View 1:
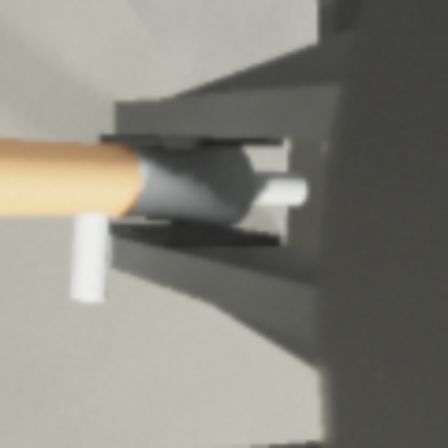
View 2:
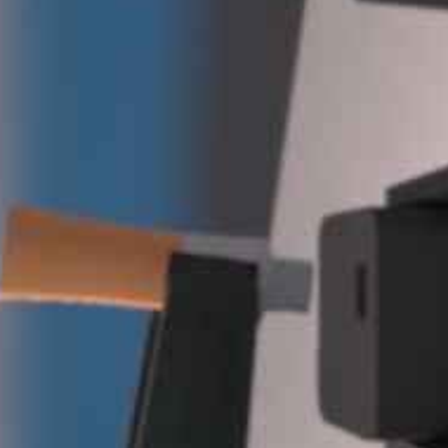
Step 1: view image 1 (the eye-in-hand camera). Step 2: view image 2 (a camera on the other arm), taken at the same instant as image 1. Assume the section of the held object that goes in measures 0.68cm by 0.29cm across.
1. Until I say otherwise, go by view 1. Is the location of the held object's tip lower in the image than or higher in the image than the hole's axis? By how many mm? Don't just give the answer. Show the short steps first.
Tip at [290, 187], hole at [344, 154]
Gap along the axis ≈ 5.8 mm
Pushed straight in, it lands at [342, 188]
Its miss has a component of 34.1 px down in the image
Scale that way ≈ 10.65 px/mm
Offset = 34.1 / 10.65 = 3.2 mm
Answer: lower, 3.2 mm
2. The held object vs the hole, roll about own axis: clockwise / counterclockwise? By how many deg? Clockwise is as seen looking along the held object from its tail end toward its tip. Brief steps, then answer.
Across its tip, its midline runs from [289, 203] to [291, 171]
Matched to the hole, that would run from [289, 203] to [291, 171]
So it's rolled about 0°
Answer: 0°
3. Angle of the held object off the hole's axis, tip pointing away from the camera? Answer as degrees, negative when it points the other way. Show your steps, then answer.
If it were straight, the held object would be seen about 58° from end-on
It's seen about 65° from end-on
Its tail end leans 65 - 58 = 7° away from the camera, so its tip points towards the camera
Answer: -7
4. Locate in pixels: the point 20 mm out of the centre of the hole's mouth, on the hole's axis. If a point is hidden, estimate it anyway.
[155, 149]
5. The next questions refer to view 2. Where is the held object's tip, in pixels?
[309, 288]
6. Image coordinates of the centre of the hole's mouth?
[361, 289]
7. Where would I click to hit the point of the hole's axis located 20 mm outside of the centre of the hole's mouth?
[199, 289]
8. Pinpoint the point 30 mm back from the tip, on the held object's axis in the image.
[57, 257]
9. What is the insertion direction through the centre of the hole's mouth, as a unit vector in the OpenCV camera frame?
[0.93, 0.01, 0.37]
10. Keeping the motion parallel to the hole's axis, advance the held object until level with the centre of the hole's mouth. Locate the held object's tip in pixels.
[353, 288]
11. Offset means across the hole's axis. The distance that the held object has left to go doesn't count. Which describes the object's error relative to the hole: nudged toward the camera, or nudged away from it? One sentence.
It's nudged away from the camera.
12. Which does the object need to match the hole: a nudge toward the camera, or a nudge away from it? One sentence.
It needs a nudge toward the camera.
